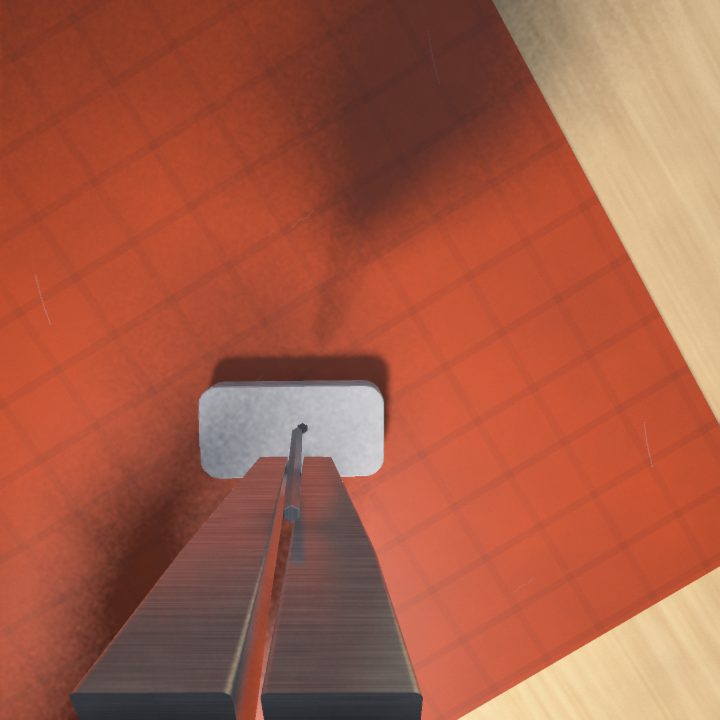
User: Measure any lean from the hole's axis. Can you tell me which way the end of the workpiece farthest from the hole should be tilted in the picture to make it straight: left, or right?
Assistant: Left

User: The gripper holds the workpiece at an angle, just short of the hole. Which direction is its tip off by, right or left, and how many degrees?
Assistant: Left, 4 degrees

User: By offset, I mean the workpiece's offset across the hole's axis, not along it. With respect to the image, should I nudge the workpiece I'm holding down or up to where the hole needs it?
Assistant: down

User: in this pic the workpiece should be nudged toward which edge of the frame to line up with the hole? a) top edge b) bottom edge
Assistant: b
